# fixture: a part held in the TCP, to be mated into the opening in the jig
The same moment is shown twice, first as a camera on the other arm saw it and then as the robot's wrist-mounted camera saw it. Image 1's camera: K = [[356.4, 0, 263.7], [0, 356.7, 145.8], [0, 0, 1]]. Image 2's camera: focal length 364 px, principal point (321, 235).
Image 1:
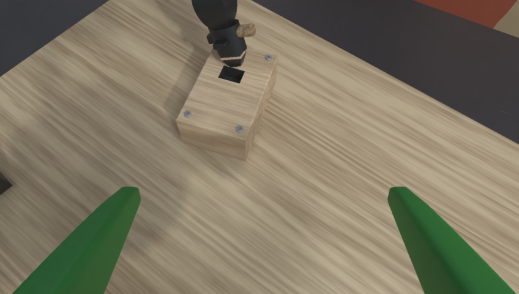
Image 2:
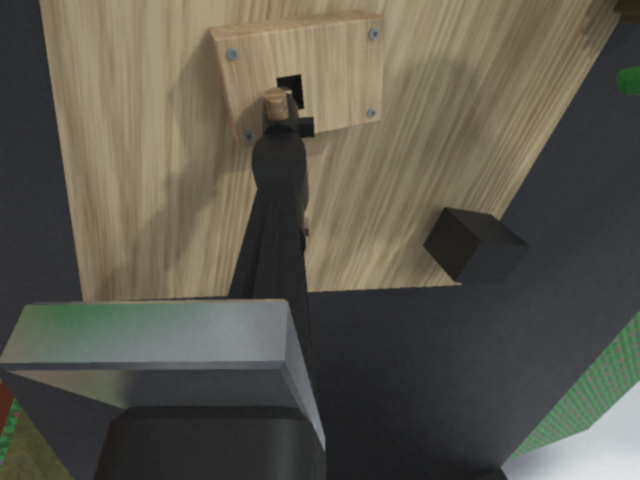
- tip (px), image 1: (236, 64)
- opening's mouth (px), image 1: (231, 74)
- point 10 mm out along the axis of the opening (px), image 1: (230, 63)
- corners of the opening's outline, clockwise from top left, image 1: (223, 65), (245, 71), (239, 83), (217, 77)
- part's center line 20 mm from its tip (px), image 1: (226, 35)
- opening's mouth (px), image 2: (290, 94)
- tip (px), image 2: (280, 94)
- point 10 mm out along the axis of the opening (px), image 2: (296, 101)
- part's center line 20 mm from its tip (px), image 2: (280, 130)
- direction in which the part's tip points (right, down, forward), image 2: [-0.07, -0.87, 0.48]
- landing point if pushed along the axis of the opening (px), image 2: (277, 91)
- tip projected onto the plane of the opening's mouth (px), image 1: (237, 68)
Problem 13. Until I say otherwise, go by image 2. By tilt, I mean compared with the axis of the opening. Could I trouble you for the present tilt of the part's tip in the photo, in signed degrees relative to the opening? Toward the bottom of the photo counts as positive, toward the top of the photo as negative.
-23.1°
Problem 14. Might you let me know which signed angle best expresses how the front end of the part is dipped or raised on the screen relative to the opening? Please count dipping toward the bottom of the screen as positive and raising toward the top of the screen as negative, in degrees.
-23.1°
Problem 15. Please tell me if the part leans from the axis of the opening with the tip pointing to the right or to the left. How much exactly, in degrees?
right, 12.5°
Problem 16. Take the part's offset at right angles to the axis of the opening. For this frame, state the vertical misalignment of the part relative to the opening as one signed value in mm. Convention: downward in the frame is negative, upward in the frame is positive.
+1.5 mm
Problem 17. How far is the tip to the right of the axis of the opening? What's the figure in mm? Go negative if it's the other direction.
-5.5
